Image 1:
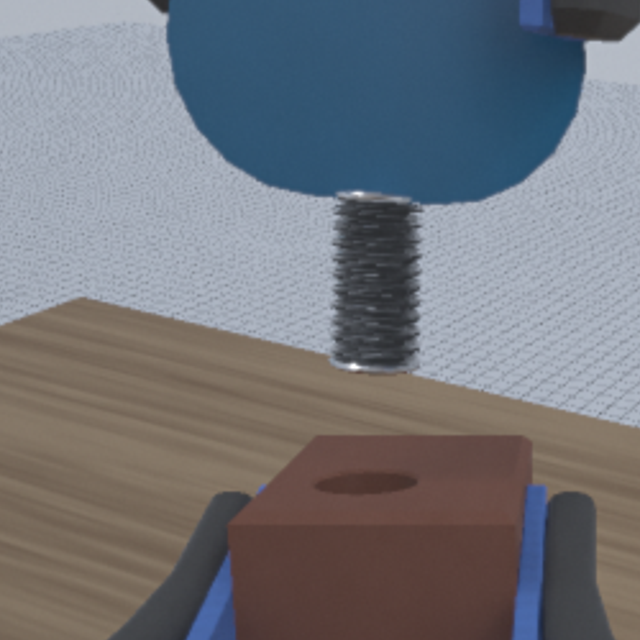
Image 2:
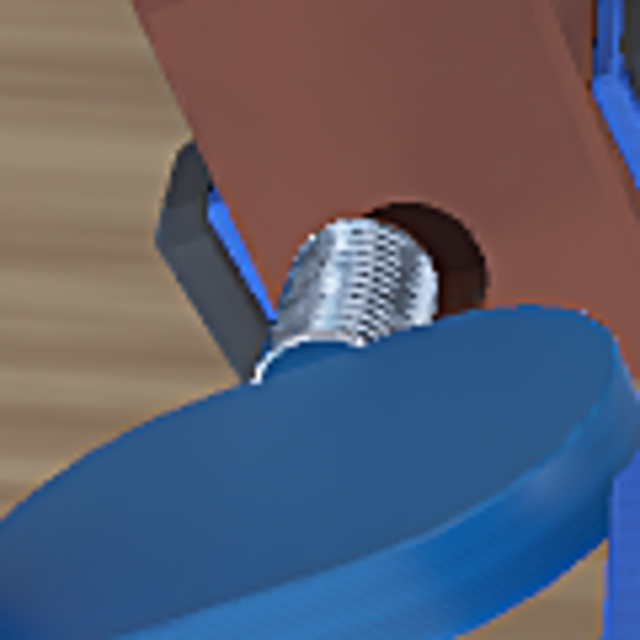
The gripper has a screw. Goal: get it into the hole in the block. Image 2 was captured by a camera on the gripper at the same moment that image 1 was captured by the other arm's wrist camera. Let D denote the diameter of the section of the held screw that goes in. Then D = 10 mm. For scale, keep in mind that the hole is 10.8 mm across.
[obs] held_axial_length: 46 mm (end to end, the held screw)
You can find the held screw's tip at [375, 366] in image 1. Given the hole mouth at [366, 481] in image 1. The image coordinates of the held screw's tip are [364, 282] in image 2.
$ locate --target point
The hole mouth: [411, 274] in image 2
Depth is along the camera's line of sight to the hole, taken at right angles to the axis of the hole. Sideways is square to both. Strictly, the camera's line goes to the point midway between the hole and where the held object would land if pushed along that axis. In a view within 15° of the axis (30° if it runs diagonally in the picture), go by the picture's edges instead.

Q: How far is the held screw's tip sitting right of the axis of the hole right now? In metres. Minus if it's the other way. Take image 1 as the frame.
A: +0.001

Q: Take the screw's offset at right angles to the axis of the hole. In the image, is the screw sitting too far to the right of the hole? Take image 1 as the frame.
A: Yes

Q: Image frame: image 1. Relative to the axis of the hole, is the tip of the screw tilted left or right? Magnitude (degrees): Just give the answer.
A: left, 3.7°

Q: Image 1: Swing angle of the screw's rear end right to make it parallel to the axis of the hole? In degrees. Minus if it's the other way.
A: -3.7

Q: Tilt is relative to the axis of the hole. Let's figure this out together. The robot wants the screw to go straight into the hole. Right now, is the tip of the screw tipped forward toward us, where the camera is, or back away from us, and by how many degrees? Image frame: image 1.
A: Back away from us, 2.7 degrees.

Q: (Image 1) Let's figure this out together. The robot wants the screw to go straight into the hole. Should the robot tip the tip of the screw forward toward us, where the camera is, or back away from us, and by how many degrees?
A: Forward toward us, 2.7 degrees.

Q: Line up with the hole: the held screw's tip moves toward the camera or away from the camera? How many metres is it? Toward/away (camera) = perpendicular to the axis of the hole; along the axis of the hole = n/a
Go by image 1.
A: toward, 0.004 m

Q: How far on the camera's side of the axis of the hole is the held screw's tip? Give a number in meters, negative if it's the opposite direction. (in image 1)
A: -0.004
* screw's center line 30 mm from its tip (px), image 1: [381, 69]
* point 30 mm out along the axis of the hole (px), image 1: [352, 188]
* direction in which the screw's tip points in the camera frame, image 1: [-0.07, 0.95, 0.30]
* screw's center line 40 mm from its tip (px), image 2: [276, 590]
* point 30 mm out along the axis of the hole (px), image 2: [323, 470]
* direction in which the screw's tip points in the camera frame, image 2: [0.04, -0.48, 0.88]
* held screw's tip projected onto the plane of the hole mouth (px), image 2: [396, 216]
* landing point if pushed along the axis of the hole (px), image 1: [379, 471]
